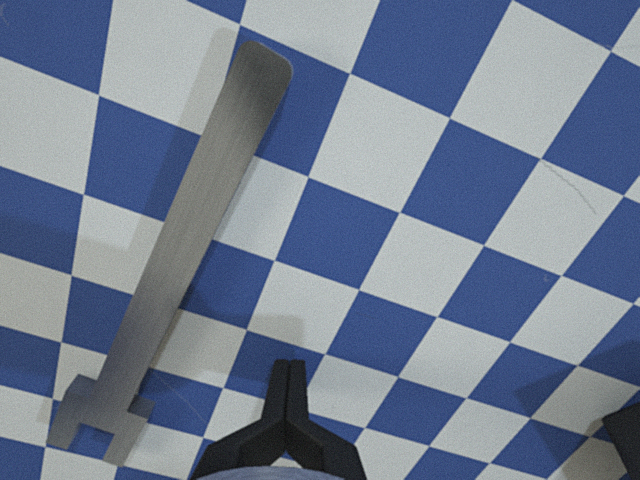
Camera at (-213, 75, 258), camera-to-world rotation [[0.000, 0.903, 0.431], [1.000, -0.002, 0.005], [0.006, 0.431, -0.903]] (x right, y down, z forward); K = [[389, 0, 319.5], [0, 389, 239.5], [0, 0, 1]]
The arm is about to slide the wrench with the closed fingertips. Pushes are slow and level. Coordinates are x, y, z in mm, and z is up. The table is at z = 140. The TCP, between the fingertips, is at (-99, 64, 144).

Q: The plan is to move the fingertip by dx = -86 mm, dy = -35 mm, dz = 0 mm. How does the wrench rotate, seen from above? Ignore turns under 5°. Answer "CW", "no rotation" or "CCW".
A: CCW

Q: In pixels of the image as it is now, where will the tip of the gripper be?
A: (163, 160)

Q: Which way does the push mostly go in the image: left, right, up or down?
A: up

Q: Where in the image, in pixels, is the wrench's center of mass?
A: (151, 313)

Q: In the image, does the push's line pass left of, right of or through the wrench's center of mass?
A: Right of it
